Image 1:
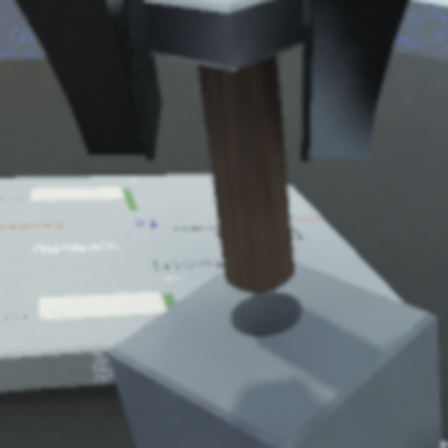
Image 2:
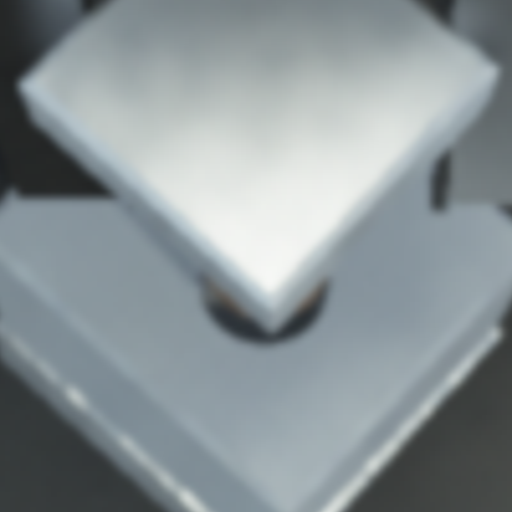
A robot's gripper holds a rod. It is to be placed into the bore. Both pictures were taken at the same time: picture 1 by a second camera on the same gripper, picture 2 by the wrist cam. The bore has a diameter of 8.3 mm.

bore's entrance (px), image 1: (266, 313)
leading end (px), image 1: (260, 278)
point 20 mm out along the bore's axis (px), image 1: (238, 154)
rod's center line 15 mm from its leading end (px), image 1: (246, 149)
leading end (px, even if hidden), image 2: (267, 258)
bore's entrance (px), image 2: (263, 282)
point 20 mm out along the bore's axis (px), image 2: (280, 159)
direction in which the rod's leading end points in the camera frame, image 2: [-0.04, 0.14, 0.99]
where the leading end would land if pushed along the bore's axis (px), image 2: (264, 283)
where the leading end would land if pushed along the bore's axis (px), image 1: (266, 313)

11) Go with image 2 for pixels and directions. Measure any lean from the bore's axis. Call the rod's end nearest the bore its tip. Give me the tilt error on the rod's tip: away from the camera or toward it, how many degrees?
Away from the camera, 5°

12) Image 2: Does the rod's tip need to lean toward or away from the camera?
It needs to lean toward the camera.

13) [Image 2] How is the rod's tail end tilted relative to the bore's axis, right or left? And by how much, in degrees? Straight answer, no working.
left, 2°

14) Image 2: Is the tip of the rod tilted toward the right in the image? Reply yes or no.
yes
